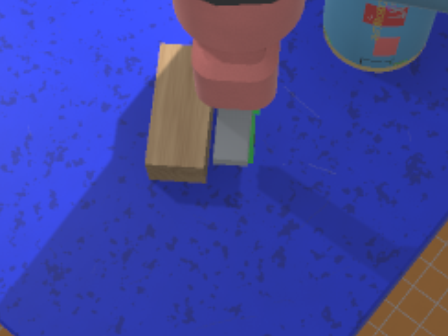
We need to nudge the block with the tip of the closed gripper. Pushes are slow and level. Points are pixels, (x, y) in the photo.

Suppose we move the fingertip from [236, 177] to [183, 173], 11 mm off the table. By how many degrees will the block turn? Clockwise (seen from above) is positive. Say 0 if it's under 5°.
19
